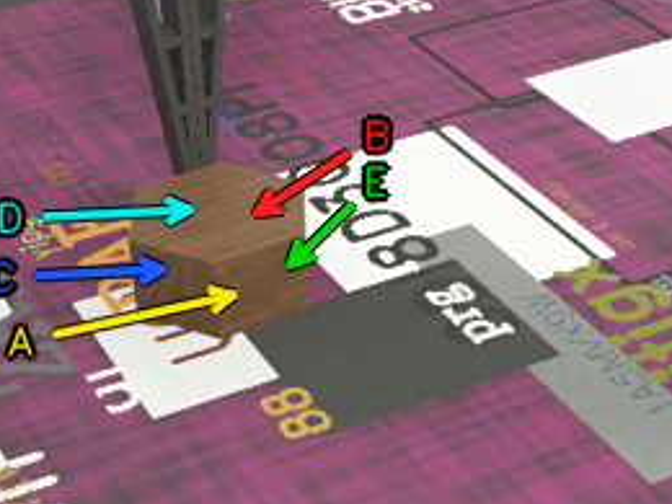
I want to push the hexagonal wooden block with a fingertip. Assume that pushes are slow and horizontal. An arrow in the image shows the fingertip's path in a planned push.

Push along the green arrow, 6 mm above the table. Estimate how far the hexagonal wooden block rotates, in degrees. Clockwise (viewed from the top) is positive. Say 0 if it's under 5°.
22
